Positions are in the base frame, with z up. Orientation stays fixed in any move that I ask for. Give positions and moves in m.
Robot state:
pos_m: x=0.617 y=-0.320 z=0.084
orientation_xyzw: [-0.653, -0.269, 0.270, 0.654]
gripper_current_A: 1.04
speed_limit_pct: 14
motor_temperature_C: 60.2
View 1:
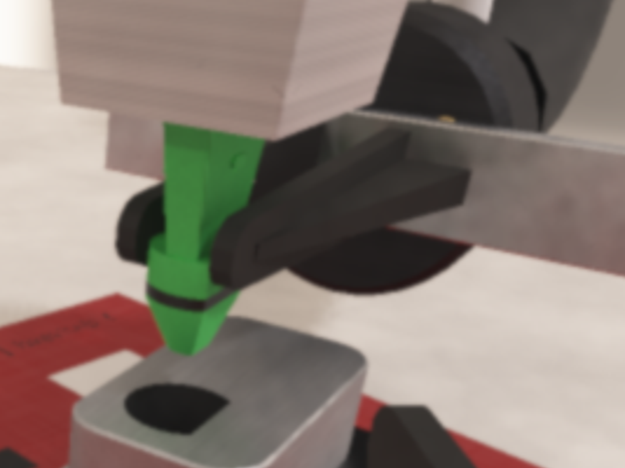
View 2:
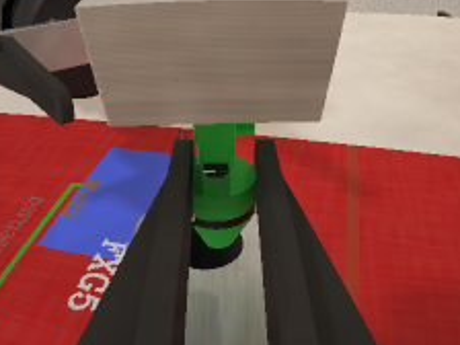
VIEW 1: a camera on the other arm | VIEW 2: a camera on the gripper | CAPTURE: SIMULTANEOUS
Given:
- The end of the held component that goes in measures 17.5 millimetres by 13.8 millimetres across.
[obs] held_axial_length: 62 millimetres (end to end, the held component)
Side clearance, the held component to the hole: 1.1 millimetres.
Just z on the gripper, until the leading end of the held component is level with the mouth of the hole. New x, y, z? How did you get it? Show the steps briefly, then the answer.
Now at x=0.617 y=-0.320 z=0.084
Move by x=0.000 y=0.000 z=-0.008
x: 0.617 + 0.000 = 0.617
y: -0.320 + 0.000 = -0.320
z: 0.084 - 0.008 = 0.076
Final answer: x=0.617 y=-0.320 z=0.076
